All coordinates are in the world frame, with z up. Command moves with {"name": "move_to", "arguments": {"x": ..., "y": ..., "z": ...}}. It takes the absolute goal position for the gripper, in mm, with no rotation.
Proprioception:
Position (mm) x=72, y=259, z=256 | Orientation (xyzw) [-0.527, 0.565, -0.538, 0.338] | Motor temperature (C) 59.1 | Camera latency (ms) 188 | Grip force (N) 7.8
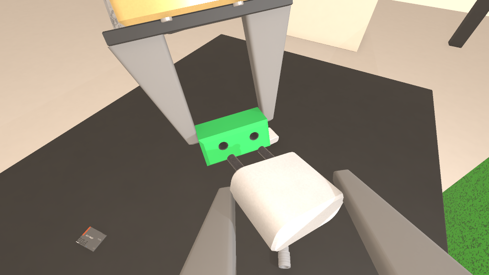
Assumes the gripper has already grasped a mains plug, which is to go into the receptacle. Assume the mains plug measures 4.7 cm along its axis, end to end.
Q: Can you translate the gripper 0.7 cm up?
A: {"name": "move_to", "arguments": {"x": 72, "y": 259, "z": 263}}

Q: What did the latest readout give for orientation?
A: [-0.527, 0.565, -0.538, 0.338]
